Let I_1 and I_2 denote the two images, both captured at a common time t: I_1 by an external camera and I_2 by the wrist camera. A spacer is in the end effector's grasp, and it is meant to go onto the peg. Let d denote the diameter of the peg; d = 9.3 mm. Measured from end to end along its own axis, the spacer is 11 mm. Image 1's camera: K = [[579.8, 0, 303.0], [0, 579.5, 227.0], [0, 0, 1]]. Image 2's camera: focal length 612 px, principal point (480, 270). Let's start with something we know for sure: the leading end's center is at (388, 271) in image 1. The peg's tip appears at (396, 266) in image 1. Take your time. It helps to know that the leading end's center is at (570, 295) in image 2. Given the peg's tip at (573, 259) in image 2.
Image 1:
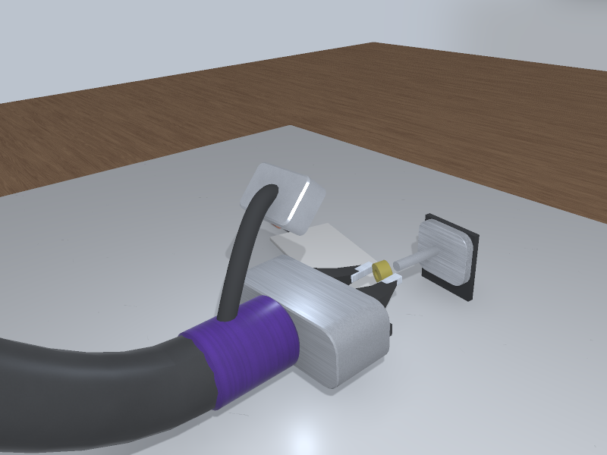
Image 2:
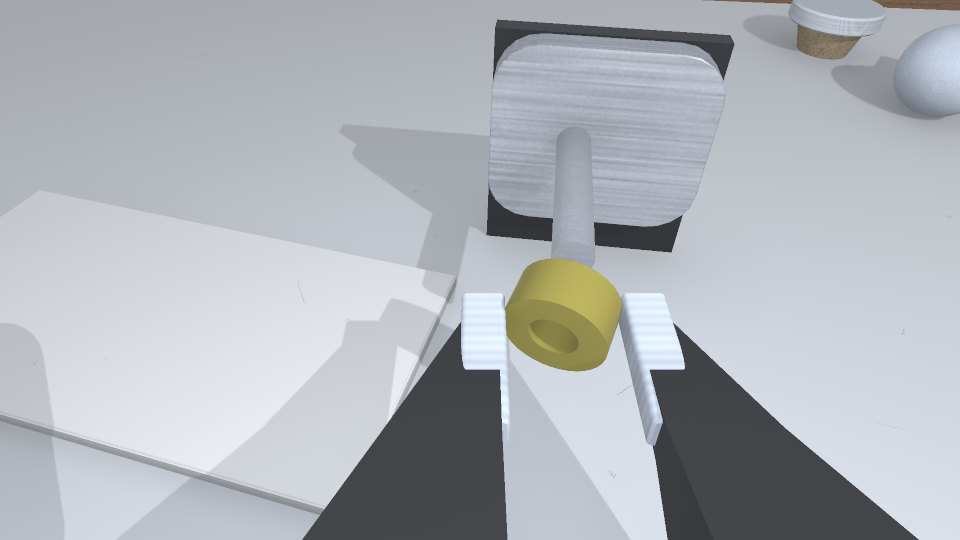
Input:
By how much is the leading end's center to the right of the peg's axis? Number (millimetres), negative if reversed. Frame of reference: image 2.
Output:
-0.5

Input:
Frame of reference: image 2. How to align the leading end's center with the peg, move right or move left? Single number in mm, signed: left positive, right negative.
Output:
-0.5

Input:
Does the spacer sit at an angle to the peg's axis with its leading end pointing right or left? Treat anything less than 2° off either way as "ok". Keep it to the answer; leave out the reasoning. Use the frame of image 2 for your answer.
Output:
right

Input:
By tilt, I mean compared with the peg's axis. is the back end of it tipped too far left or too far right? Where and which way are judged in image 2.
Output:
left

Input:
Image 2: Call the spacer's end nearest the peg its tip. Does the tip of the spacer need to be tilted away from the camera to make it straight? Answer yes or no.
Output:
yes

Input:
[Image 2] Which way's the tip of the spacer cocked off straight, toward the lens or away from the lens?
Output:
Toward

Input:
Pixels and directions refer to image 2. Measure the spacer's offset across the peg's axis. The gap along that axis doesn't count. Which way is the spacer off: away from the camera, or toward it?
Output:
away

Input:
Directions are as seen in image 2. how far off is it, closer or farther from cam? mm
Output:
farther, 1.5 mm
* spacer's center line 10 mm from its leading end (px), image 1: (378, 274)
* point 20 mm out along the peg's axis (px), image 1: (379, 273)
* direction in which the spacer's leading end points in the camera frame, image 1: [0.93, -0.30, 0.20]
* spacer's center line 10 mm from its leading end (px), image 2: (554, 333)
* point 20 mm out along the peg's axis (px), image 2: (572, 327)
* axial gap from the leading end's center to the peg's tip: 9.6 mm
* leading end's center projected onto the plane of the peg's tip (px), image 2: (570, 264)
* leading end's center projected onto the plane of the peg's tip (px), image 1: (396, 267)
